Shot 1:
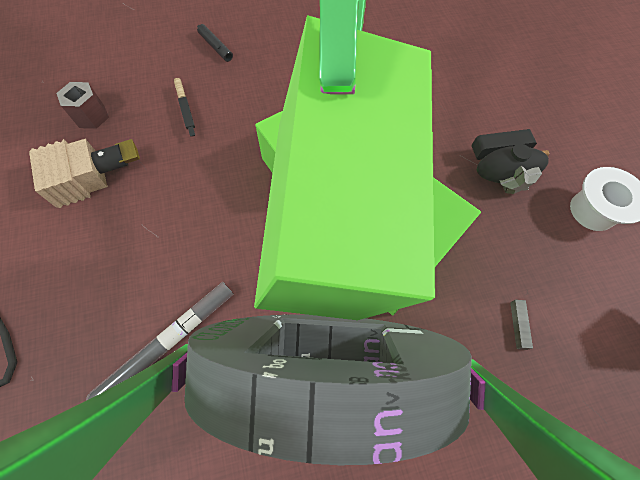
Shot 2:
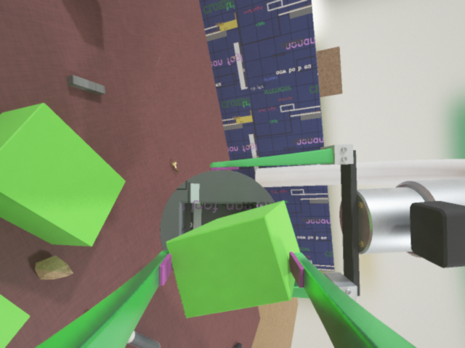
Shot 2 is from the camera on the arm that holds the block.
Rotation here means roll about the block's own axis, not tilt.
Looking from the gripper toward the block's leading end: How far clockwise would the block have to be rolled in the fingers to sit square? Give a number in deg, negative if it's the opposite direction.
18
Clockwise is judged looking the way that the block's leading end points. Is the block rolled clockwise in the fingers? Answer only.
No
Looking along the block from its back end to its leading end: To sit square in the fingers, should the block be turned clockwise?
Yes
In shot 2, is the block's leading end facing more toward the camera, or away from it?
Away
